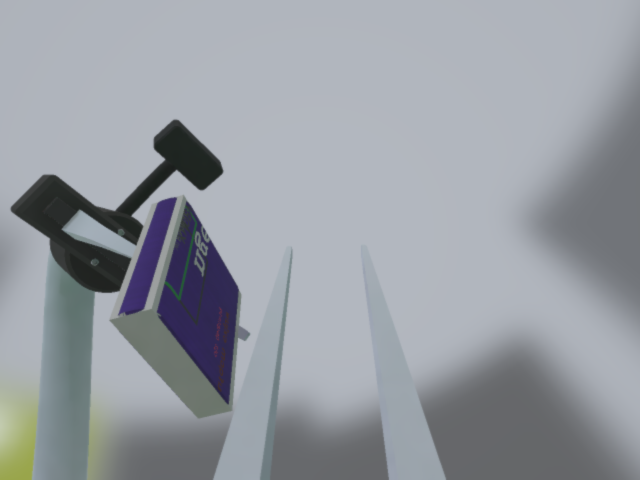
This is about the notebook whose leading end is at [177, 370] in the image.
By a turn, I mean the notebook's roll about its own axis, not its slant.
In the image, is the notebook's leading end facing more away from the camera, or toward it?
Toward
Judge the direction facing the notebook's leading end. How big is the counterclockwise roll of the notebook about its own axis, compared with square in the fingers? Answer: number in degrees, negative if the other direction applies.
-19
